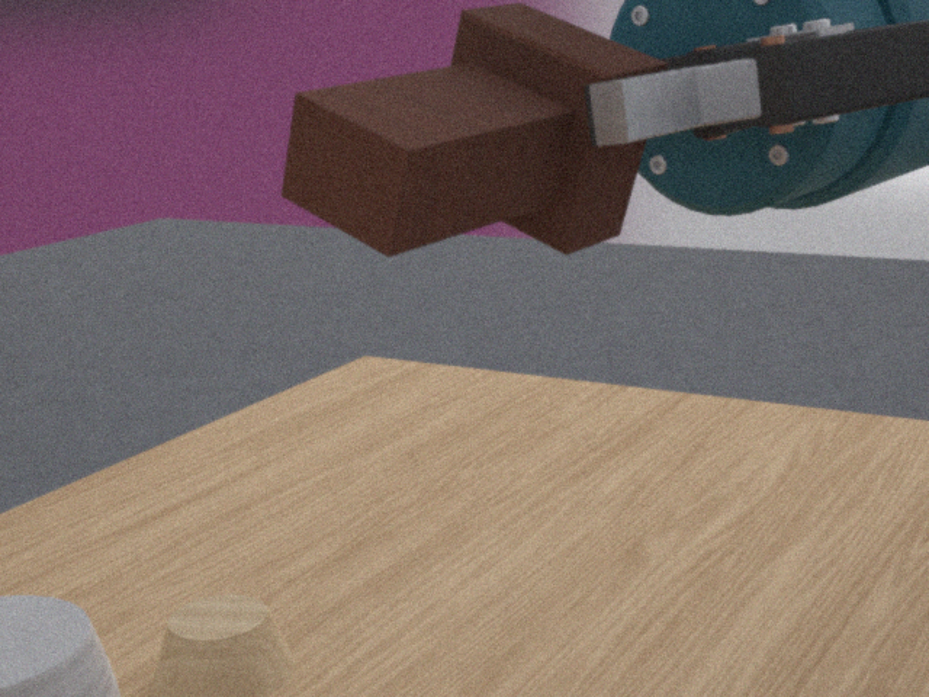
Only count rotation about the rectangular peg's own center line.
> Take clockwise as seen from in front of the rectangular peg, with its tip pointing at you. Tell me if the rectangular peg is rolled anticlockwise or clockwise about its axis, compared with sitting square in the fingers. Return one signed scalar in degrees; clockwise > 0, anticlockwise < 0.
26.6
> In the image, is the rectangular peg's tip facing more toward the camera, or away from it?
Toward
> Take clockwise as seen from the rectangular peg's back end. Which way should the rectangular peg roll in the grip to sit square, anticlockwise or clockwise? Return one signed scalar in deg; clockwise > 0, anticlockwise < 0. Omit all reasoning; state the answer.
26.6
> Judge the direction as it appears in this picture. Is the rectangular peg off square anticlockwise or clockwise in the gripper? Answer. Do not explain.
Clockwise
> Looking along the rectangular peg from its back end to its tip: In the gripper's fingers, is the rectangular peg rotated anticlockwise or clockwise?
Anticlockwise
